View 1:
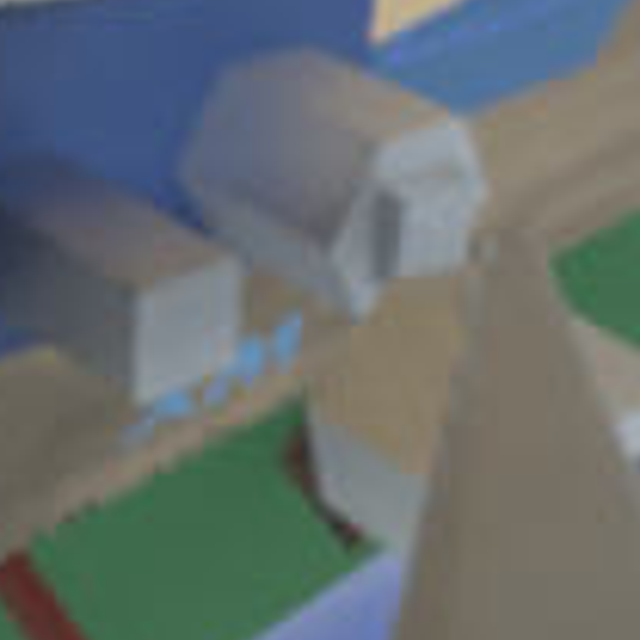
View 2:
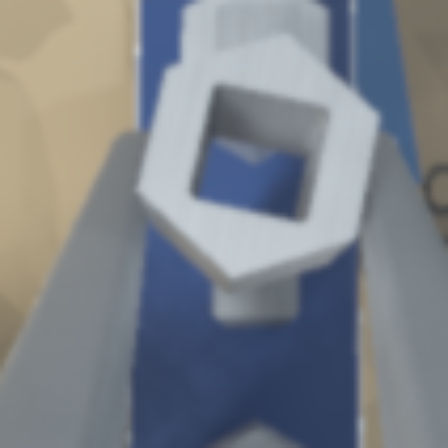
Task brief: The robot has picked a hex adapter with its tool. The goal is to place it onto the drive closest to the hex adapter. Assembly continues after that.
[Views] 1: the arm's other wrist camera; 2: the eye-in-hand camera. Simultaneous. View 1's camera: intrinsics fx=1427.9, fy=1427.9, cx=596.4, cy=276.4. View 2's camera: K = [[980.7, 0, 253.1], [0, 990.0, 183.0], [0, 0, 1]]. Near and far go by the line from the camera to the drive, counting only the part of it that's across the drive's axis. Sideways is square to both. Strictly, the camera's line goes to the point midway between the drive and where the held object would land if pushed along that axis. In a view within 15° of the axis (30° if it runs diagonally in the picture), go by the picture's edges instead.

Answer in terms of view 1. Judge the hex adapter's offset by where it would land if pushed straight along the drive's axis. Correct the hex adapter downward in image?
Yes
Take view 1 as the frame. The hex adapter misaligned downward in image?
No
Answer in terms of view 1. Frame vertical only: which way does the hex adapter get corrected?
Toward the bottom
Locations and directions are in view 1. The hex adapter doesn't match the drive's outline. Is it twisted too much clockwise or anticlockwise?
clockwise
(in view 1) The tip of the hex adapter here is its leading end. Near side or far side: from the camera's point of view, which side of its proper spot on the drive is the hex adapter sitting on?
Far side
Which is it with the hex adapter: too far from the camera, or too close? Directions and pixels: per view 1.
Too far from the camera, 6.2 mm.
